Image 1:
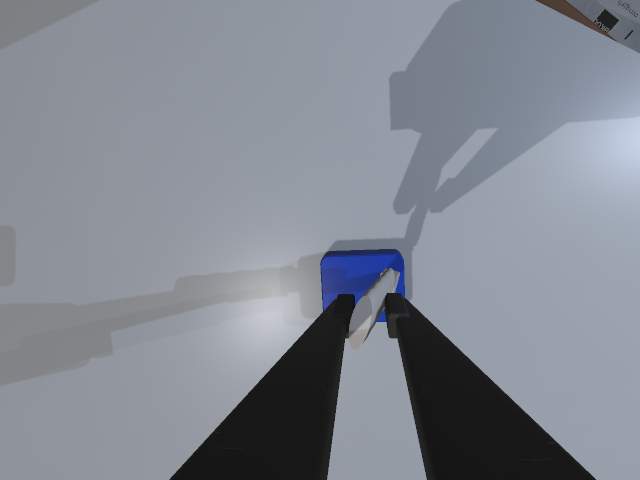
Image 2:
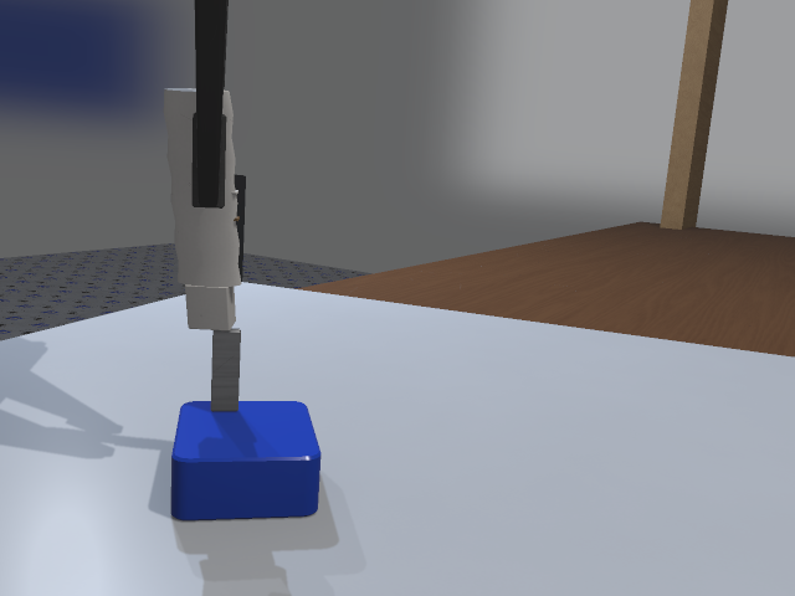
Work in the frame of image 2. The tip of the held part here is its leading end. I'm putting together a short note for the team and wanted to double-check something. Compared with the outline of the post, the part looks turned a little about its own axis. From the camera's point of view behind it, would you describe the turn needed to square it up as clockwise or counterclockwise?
Counterclockwise
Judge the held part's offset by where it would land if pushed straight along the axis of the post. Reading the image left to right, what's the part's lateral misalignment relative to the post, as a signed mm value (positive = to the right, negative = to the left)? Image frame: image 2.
-4.1 mm
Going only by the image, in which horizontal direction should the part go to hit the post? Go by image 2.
Rightward
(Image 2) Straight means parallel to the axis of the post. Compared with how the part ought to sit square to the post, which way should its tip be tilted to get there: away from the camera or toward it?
Toward it
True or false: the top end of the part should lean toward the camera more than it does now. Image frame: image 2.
False
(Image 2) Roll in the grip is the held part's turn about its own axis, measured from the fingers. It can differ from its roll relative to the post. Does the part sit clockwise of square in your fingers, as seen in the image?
Yes
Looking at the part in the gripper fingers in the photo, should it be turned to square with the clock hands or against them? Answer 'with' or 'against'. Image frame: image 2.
against
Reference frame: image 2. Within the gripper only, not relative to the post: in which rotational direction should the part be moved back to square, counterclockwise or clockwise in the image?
Counterclockwise
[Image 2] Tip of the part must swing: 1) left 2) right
1
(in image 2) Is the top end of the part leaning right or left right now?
Left
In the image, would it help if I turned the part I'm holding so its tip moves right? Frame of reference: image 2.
No
